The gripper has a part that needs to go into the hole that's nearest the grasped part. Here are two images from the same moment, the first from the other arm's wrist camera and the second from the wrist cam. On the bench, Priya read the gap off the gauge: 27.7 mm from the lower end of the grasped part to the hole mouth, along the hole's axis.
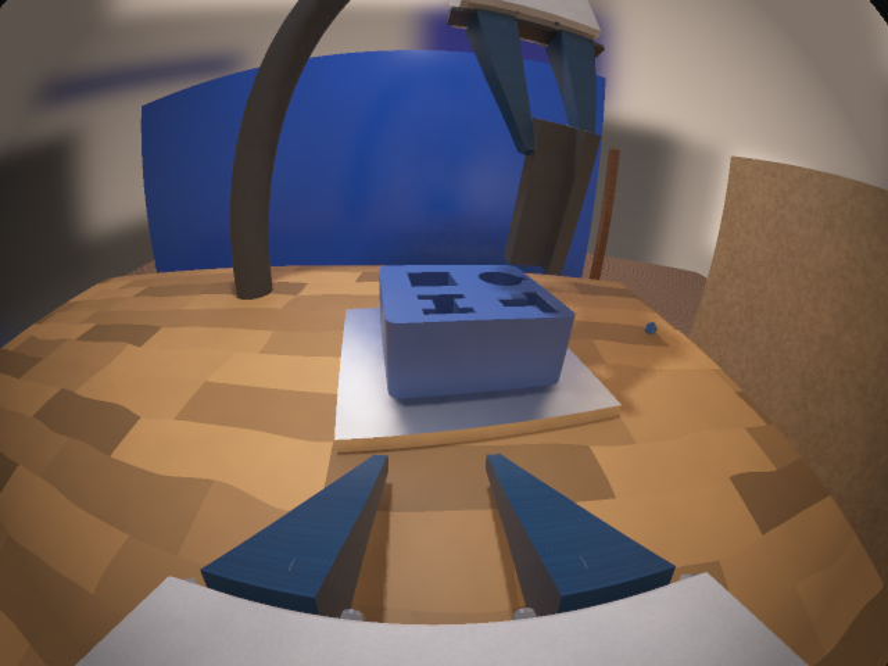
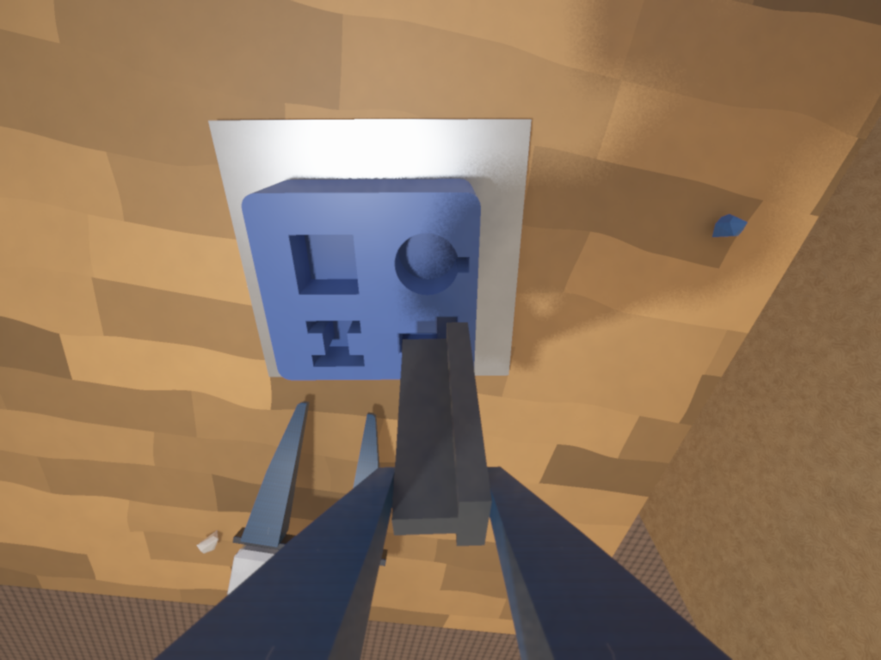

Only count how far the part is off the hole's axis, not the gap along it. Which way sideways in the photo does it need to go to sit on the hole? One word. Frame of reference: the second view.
left

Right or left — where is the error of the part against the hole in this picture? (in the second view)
Right

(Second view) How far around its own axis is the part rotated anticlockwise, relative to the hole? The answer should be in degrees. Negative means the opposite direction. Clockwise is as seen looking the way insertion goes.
0

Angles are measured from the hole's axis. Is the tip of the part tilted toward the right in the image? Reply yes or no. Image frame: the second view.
no

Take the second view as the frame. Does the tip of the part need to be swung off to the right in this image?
Yes.

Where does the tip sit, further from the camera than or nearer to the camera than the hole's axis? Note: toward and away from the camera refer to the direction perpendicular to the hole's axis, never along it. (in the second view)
Nearer

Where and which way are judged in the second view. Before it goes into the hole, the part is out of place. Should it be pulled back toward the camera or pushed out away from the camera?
Pushed out

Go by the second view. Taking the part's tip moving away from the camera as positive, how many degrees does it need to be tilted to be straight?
12°

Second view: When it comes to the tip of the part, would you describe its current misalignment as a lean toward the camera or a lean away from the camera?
Toward
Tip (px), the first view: (528, 261)
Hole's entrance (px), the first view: (525, 301)
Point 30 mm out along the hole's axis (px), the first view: (531, 263)
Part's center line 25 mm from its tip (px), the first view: (536, 231)
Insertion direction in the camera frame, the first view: [-0.05, 0.87, 0.49]
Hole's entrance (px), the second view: (428, 343)
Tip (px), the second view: (435, 347)
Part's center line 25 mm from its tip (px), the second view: (435, 378)
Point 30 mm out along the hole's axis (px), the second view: (427, 368)
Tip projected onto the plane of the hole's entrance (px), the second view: (435, 326)
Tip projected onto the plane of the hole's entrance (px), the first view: (524, 295)
